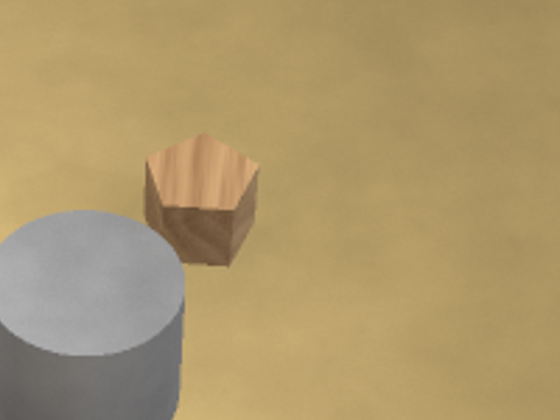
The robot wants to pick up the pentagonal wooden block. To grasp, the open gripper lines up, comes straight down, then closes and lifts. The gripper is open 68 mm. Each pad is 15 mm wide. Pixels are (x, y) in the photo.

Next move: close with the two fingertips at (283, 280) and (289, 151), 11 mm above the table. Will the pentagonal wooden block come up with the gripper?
No
